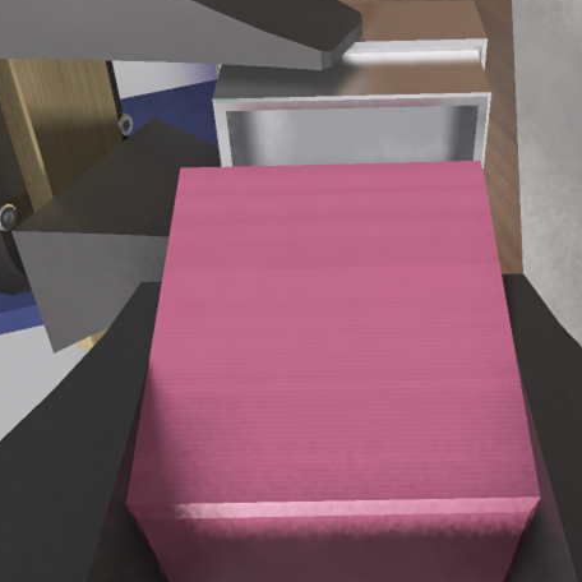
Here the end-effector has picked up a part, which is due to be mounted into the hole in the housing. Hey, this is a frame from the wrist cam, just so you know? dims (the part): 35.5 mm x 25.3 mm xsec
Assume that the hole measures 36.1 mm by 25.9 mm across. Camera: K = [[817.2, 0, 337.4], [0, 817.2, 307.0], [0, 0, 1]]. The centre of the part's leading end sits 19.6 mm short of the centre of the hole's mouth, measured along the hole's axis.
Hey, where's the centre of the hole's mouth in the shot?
x=352, y=186
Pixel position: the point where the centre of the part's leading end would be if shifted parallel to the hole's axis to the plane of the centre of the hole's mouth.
x=333, y=156
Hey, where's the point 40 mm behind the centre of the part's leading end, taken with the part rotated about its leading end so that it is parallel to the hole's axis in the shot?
x=332, y=480
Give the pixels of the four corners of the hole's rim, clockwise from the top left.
x=225, y=111, x=478, y=105, x=464, y=251, x=243, y=256
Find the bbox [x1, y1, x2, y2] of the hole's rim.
[225, 105, 478, 256]
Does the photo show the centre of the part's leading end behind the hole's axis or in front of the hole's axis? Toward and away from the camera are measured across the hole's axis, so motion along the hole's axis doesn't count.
In front
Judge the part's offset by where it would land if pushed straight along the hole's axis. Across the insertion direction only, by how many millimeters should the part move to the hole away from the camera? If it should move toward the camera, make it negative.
+5 mm
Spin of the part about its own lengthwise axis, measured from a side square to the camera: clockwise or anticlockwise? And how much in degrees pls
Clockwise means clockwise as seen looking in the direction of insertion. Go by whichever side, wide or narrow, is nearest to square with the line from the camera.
Anticlockwise, 1°
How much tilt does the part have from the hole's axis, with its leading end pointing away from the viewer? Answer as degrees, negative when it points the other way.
-11
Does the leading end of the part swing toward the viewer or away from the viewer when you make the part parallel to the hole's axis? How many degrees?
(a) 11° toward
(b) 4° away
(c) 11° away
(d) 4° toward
c
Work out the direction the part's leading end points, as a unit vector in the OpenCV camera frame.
[-0.01, -0.78, 0.62]
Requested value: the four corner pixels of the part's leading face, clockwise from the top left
x=190, y=168, x=471, y=161, x=454, y=287, x=217, y=292
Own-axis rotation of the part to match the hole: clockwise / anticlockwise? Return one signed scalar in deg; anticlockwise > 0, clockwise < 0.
0
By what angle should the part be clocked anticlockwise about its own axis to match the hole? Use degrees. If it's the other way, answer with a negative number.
0
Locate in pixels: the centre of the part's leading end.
x=333, y=232
